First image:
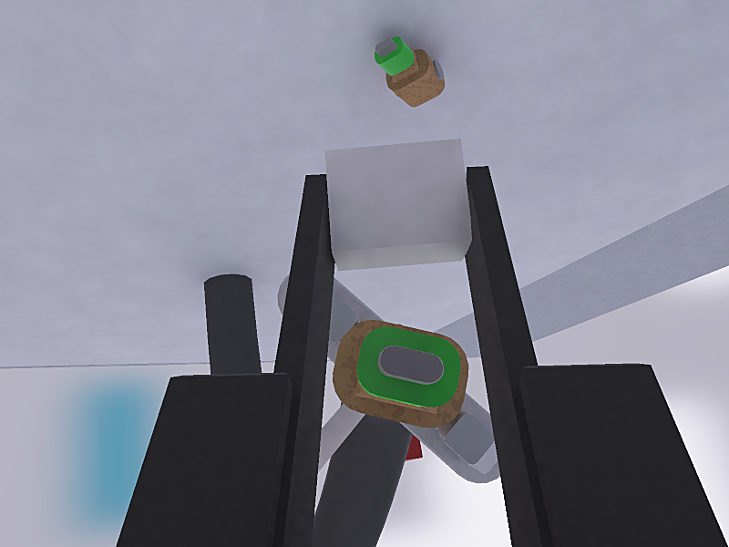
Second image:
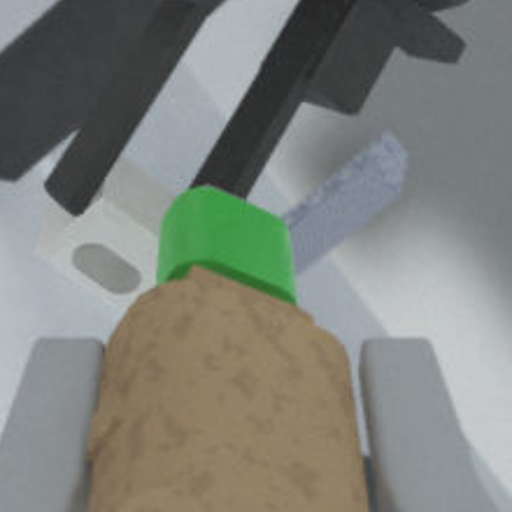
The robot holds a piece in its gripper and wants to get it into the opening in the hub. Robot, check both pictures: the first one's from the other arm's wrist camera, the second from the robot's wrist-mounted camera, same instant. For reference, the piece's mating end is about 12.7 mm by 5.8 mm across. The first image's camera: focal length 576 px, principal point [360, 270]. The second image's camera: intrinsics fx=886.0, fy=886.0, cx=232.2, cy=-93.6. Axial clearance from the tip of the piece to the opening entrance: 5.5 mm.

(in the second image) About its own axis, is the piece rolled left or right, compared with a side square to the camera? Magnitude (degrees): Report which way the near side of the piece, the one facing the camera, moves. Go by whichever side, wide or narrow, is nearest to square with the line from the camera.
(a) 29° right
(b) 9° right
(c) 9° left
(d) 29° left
a
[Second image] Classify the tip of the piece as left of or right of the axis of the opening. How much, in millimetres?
20.1 mm right
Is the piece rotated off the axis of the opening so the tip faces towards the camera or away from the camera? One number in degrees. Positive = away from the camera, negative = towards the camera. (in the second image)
+1
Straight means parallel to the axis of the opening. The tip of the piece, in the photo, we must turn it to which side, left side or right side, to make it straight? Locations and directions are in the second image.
left
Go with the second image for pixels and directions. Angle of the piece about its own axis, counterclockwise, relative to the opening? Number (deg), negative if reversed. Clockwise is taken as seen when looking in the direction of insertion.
+17
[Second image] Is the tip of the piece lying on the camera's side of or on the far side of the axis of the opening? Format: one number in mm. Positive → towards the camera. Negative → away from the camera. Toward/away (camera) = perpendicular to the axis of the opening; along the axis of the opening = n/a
+19.6
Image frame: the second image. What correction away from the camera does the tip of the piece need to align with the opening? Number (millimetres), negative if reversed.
+19.6
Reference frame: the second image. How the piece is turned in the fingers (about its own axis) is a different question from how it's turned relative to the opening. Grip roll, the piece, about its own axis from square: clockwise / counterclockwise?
clockwise
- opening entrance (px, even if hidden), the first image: [391, 216]
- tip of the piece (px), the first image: [411, 364]
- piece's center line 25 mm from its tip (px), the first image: [402, 371]
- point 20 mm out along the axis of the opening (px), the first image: [390, 244]
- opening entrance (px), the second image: [106, 269]
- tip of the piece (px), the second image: [224, 206]
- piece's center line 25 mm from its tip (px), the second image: [226, 325]
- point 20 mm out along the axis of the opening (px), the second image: [96, 364]
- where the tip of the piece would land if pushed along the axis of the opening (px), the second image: [223, 183]
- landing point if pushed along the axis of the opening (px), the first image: [412, 362]
